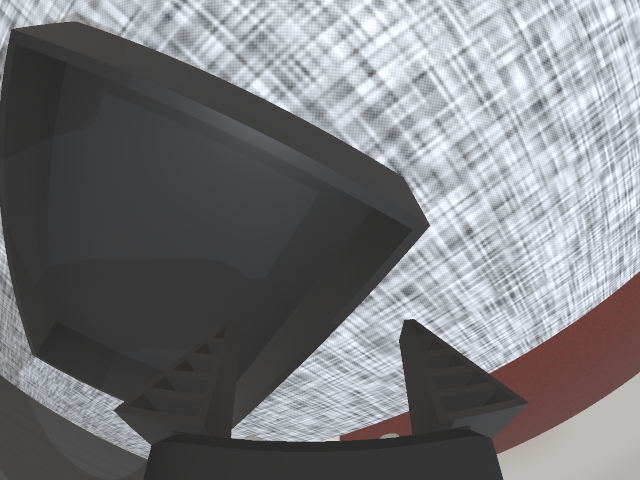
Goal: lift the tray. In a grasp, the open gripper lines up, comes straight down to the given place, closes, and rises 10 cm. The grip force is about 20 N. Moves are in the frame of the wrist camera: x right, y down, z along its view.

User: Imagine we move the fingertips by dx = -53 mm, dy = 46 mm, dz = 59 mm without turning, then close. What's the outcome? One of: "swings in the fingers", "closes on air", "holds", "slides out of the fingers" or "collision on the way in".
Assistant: holds

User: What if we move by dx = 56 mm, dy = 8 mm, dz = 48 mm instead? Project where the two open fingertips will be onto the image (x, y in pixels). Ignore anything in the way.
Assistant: (361, 324) and (471, 316)

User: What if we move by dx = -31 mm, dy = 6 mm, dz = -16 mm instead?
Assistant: (153, 354) and (325, 361)

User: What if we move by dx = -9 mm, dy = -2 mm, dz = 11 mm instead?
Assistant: (223, 320) and (374, 319)

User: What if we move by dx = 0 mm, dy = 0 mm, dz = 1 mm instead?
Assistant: (238, 332) and (400, 329)

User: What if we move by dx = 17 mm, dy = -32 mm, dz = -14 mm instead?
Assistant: (272, 256) and (455, 252)

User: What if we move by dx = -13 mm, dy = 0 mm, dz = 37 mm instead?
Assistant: (230, 312) and (358, 311)

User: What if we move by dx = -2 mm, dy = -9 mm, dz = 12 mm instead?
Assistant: (239, 306) and (391, 303)
